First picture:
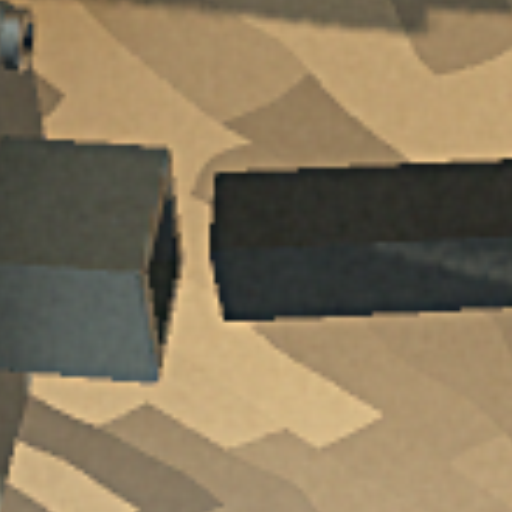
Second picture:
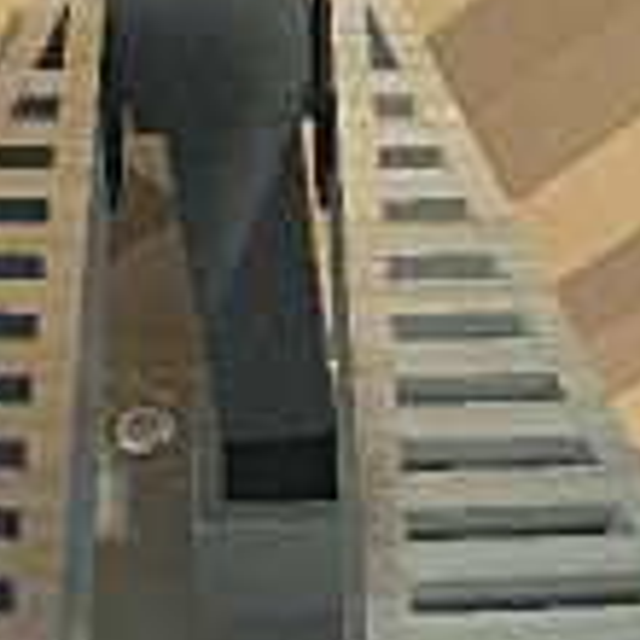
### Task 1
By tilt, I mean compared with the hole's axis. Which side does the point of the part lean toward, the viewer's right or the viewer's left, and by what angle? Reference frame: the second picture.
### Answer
The viewer's right, 4°
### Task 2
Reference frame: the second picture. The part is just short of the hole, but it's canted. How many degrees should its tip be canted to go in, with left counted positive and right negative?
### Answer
+4°
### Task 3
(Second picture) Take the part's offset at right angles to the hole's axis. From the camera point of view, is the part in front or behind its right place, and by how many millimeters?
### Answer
Behind, 3.3 mm
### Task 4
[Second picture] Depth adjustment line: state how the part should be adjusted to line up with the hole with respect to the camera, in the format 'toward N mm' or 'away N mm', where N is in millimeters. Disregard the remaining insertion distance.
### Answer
toward 3.3 mm
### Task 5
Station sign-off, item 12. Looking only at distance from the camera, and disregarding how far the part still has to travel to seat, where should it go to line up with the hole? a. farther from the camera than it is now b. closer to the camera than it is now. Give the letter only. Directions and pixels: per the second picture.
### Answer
b
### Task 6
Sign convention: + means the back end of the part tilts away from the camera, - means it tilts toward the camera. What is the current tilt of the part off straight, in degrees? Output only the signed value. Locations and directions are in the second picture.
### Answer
+5
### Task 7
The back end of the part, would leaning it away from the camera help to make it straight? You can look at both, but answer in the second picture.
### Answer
No
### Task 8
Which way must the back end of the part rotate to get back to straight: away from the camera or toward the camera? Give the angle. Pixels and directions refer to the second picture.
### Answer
Toward the camera, 5°
